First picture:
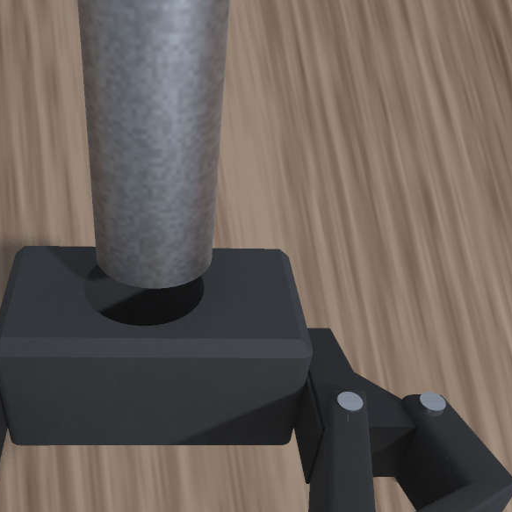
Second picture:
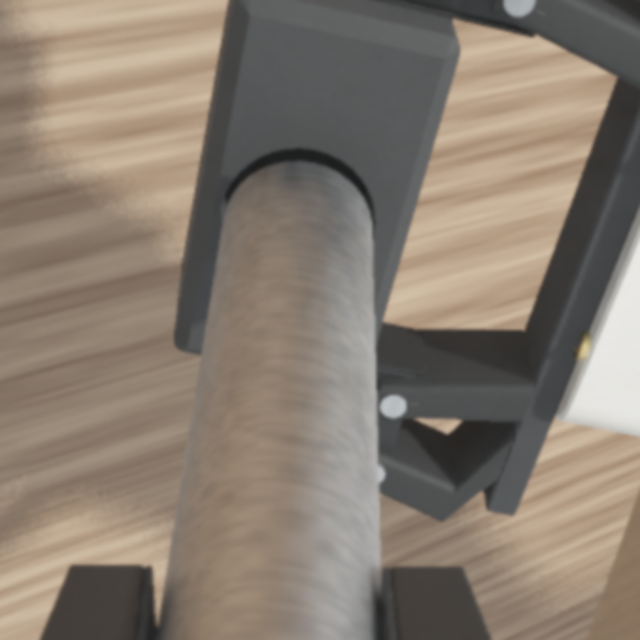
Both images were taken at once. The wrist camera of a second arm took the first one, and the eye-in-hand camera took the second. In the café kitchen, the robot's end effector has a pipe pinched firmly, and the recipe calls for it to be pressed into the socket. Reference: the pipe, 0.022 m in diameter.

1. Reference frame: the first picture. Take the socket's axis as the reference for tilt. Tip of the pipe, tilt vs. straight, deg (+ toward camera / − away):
3°
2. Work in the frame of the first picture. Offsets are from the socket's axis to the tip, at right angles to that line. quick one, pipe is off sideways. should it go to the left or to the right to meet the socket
to the left
